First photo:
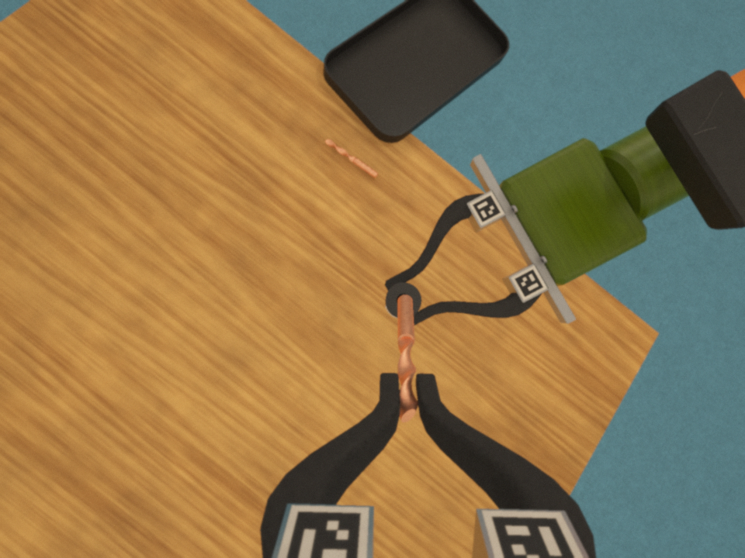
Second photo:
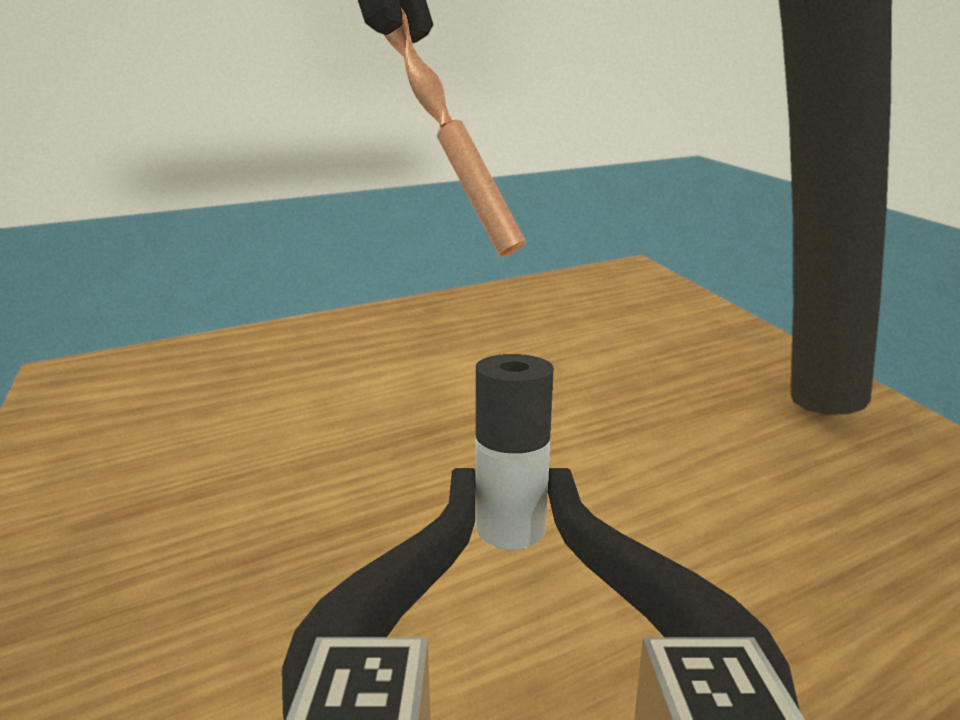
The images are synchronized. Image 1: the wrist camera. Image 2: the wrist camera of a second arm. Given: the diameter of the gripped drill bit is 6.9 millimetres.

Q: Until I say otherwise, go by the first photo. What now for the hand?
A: Tilt the gripped drill bit's rear end 33.2 degrees toward the top of the picture, pivoting on its leading end. Move the gripped drill bit 0.6 mm to the right and 1.2 mm toward the top of the picture. Then guide it straight in.
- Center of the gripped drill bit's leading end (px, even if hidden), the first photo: (405, 300)
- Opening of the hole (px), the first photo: (403, 300)
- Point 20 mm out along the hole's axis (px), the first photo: (405, 298)
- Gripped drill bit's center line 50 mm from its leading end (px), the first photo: (407, 371)
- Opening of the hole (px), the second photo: (514, 366)
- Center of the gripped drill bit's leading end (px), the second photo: (513, 250)
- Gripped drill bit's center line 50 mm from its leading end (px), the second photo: (412, 58)
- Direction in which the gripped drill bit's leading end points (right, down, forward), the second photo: [0.47, 0.88, 0.01]
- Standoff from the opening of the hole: 28.2 mm
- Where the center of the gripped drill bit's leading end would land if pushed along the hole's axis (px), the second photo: (511, 364)
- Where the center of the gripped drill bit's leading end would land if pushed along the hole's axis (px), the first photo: (402, 302)
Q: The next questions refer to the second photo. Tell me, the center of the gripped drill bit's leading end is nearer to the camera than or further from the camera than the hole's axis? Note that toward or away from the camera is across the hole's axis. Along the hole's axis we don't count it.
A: Further
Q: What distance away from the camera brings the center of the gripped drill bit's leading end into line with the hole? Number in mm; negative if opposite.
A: -1.0
